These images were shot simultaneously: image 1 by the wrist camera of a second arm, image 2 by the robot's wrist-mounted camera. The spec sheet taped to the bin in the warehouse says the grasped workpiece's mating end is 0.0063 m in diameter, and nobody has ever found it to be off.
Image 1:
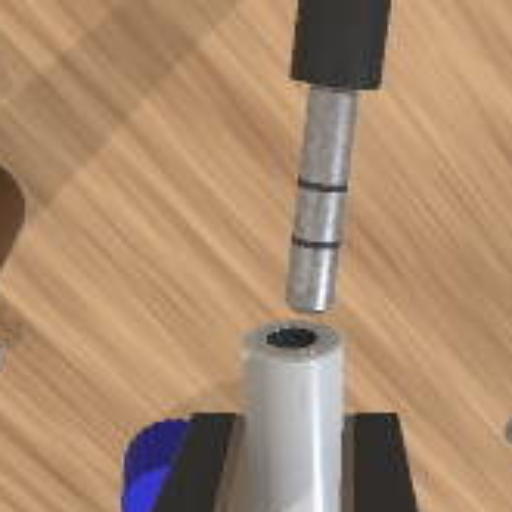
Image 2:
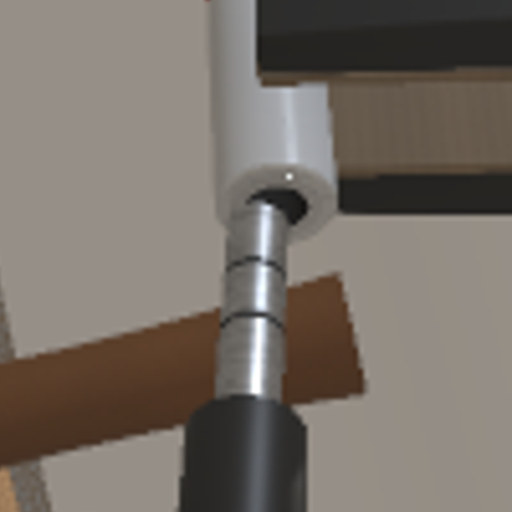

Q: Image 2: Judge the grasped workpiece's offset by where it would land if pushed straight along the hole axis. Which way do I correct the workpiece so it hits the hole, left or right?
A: right
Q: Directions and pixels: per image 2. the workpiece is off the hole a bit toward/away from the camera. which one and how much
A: toward, 2 mm
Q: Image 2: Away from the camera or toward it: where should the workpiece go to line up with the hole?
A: Away from it
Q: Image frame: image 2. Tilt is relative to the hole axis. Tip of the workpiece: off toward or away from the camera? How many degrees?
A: Away, 7.2°
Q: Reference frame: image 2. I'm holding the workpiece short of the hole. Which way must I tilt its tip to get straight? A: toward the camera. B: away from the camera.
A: A
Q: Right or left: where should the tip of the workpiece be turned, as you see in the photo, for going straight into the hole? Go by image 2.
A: left
